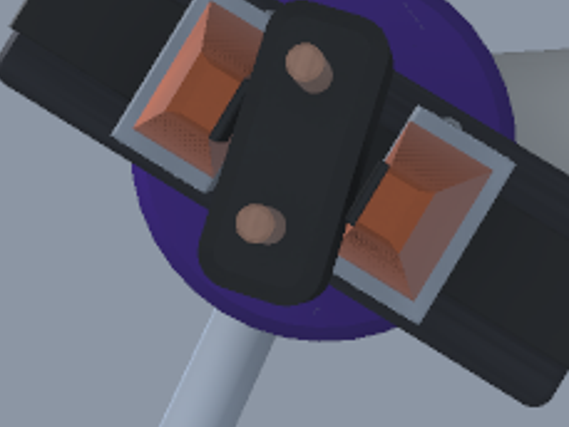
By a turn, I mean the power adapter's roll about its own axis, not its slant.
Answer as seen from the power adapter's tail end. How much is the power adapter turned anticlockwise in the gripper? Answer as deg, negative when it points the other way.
-14

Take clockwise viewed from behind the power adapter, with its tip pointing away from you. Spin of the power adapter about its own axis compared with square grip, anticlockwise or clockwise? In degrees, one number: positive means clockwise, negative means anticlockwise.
+14
